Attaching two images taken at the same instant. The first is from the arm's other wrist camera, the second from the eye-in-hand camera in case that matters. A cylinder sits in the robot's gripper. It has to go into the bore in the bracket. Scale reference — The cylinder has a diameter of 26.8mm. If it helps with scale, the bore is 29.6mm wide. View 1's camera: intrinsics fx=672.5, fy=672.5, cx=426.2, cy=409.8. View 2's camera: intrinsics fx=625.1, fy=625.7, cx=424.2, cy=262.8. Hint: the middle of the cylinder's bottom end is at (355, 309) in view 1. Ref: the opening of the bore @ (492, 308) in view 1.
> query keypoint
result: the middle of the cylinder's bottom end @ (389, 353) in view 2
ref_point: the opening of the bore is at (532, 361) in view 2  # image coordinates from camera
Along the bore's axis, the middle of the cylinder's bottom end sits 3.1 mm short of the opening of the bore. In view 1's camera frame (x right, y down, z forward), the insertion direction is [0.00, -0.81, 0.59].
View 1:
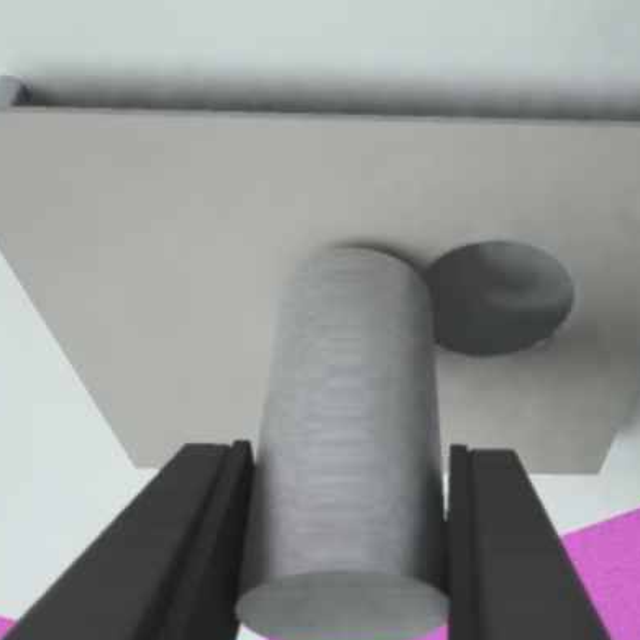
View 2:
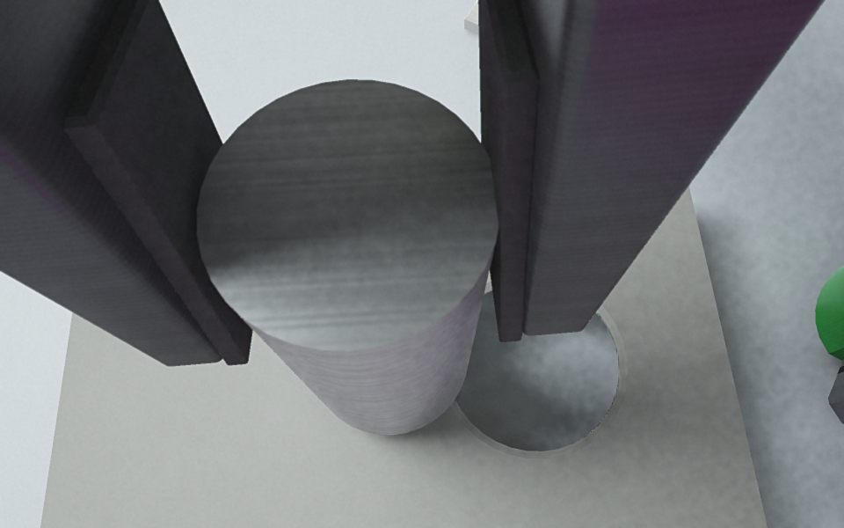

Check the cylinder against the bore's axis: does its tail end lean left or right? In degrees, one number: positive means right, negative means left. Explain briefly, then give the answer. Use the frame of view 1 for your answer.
Leading end at (355, 309)
50 mm back along its center line: (346, 579)
If it were straight, that would be at (331, 583)
The difference has a component of 16.2 px right
At about 7.67 px/mm, that's 16.2 / 7.67 = 2.1 mm
Its tail end leans asin(2.1 / 50) = 2° that way, so its leading end points left
So: 2
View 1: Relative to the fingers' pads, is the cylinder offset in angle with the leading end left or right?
left
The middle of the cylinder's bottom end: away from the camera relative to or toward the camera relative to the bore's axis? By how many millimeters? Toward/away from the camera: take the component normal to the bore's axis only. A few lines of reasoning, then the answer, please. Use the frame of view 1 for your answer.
View 1: leading end at (355, 309), bore at (492, 308)
View 2: leading end at (389, 353), bore at (532, 361)
Let g be the gap along the axis, d the offset away from view 1's camera, and s the offset to the right in view 1
s ≈ -24.3 mm
In view 1 it looks -2.0 mm out along the axis: 0.71 g + 0.69 d + 0.1 s = -2.0
In view 2 it looks -10.5 mm out along the axis: 0.23 g - 0.8 d + 0.55 s = -10.5
Solving: g = 3.2 mm, d = -2.7 mm
So: toward, 2.7 mm
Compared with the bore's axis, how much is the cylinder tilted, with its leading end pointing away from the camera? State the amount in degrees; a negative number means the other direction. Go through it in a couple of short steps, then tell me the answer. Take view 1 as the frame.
If it were straight, the cylinder would be seen about 46° from end-on
It's seen about 44° from end-on
Its tail end leans 46 - 44 = 2° toward the camera, so its leading end points away from the camera
So: 2
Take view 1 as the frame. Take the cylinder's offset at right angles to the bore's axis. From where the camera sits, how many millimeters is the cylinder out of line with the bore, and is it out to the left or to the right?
24.3 mm, to the left
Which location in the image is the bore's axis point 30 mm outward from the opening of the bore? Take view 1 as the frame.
(502, 447)
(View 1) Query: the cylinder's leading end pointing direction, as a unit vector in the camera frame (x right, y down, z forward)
[-0.04, -0.79, 0.61]
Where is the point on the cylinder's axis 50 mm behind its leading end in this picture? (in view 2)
(354, 225)
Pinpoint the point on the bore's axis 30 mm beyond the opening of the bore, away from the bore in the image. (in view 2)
(558, 312)
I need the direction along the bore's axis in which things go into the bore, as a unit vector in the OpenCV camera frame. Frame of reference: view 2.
[0.05, 0.35, 0.94]
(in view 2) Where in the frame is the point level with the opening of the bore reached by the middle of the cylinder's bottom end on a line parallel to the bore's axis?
(391, 357)
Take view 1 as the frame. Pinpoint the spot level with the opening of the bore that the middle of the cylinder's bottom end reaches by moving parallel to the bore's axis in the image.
(356, 296)
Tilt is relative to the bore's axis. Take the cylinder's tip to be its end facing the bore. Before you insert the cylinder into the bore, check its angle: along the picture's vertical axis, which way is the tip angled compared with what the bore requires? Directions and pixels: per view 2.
Down
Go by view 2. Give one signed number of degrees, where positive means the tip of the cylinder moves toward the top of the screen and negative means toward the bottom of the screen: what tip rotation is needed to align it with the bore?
2
